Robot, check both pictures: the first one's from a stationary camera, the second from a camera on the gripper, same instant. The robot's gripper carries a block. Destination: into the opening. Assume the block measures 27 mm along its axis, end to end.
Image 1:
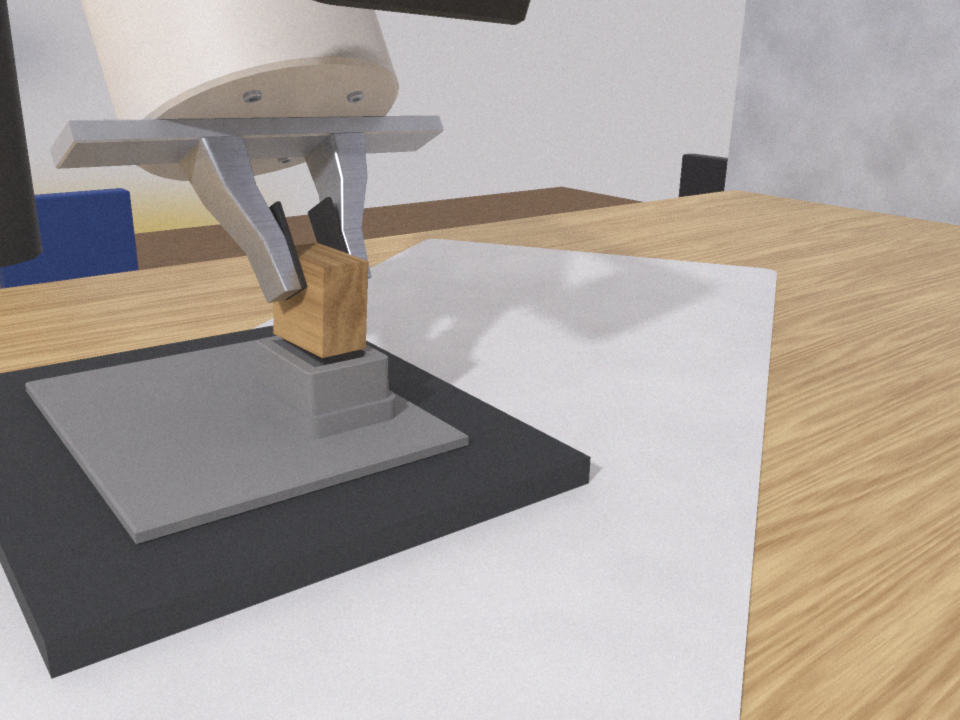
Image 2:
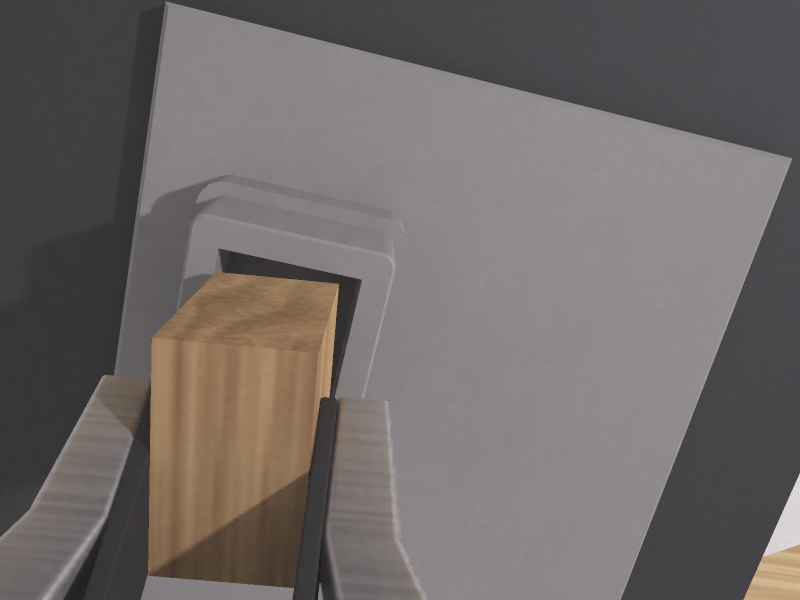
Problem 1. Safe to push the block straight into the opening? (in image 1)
Not yet. Tilt the block's rear end 3° left, pivoting on its leading end. Turn it 8° clockwise, as seen from its rear end. Then guide it straight in.
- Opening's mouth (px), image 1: (320, 347)
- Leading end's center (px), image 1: (319, 340)
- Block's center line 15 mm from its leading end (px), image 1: (319, 292)
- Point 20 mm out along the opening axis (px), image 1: (317, 283)
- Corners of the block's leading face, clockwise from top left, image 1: (273, 333), (315, 325), (365, 348), (322, 357)
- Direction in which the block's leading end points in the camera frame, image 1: [-0.07, 0.94, 0.34]
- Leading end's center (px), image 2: (272, 372)
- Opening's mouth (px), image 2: (270, 365)
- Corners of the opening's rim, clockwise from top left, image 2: (218, 248), (362, 279), (317, 471), (184, 445)
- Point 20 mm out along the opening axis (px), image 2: (247, 436)
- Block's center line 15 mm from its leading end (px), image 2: (251, 419)
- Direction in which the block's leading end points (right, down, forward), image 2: [0.00, -0.27, 0.96]
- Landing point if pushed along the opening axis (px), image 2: (274, 365)
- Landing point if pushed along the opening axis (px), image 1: (319, 348)
